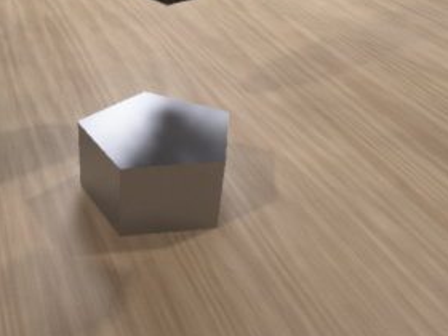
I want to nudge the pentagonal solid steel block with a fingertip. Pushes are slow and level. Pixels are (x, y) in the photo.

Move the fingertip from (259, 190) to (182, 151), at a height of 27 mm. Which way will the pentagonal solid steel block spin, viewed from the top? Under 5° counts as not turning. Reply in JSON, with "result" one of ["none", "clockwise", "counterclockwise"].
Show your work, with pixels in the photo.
In the photo, it goes mostly left.
The center of mass is at (157, 162). Projected to the push's height, it's at (158, 140).
The push's line passes through the center of mass.
Pushing left, through the center of mass, slides it with almost no turn.
Answer: {"result": "none"}
